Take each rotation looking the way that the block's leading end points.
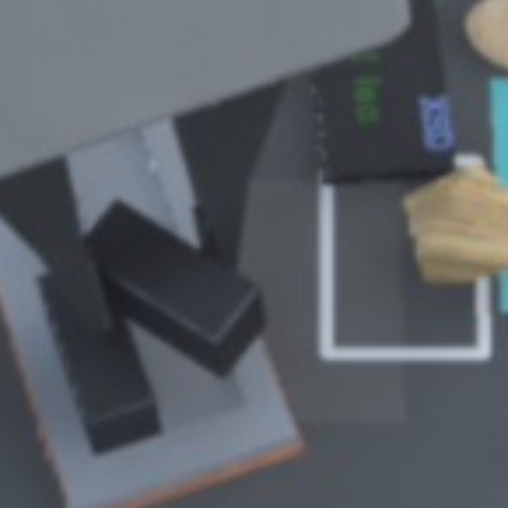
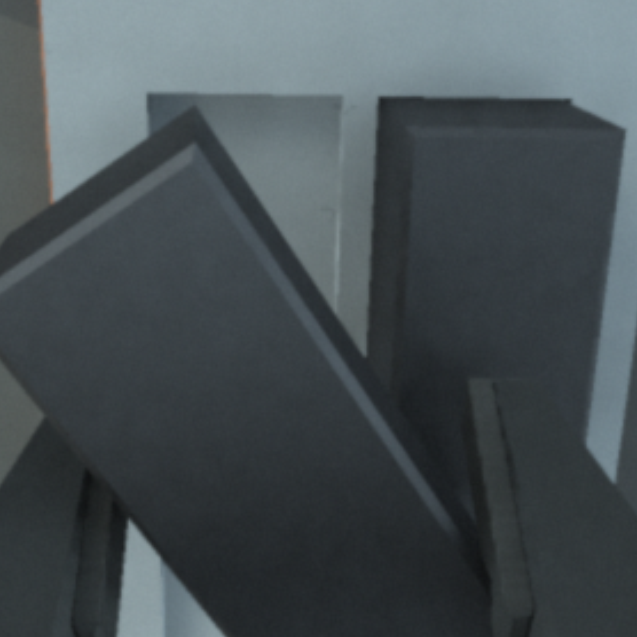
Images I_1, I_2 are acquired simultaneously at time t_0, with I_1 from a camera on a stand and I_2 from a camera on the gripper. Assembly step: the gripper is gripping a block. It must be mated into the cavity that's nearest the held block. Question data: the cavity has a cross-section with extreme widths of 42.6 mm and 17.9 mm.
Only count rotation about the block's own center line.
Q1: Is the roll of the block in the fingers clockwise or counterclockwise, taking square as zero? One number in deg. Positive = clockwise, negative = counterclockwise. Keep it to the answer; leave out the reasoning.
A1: -31
